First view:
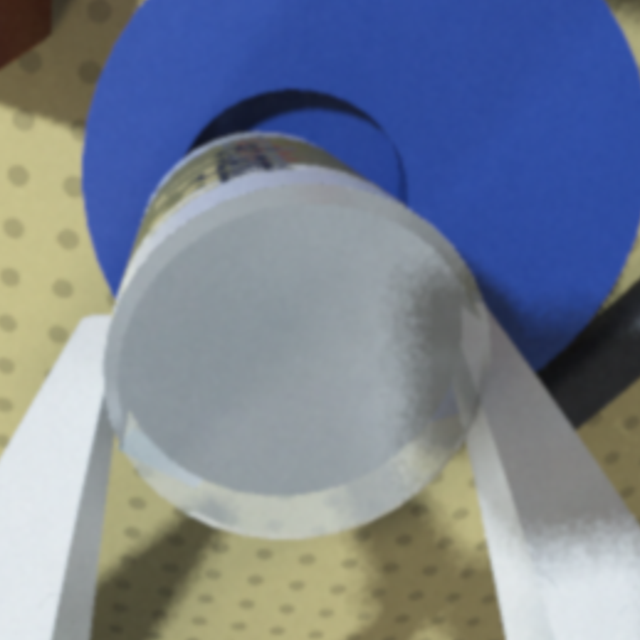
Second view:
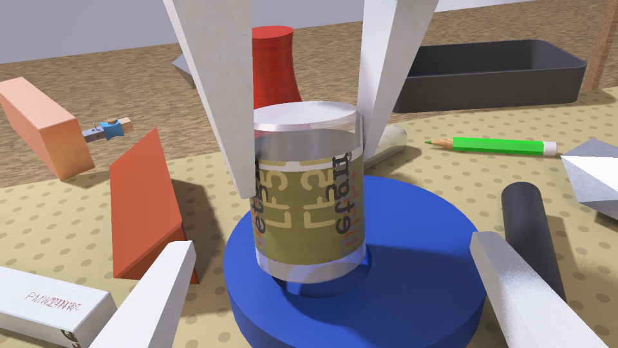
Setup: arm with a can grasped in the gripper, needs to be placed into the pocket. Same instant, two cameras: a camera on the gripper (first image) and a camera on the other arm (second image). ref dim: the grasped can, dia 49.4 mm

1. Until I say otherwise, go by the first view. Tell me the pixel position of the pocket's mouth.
(292, 203)

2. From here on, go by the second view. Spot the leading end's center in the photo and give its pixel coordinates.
(311, 254)

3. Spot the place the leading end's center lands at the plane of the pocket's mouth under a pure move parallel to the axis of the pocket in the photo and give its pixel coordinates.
(312, 271)

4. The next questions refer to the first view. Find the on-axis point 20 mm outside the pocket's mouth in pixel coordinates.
(296, 242)

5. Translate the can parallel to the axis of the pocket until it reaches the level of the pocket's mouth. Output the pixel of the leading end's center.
(259, 229)

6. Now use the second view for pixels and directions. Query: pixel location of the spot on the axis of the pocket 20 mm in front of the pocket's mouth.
(317, 225)

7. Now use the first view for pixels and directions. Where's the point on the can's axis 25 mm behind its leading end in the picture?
(271, 286)

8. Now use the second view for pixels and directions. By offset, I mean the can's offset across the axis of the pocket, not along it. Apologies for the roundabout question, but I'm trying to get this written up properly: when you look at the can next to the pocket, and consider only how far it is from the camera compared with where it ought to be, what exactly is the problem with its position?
It's too close to the camera

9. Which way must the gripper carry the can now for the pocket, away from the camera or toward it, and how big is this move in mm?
Away from the camera, 8.7 mm.

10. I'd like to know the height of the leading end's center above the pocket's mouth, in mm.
10.5

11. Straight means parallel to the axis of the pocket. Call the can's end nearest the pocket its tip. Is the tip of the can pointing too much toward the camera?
Yes

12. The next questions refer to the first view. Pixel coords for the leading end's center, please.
(259, 250)

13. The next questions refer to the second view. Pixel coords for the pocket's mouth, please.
(319, 258)

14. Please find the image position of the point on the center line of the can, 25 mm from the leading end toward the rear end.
(307, 204)

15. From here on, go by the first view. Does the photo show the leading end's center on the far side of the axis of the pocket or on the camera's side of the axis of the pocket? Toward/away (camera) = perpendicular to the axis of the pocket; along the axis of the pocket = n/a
Far side

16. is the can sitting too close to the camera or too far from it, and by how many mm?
too far from the camera, 6.0 mm
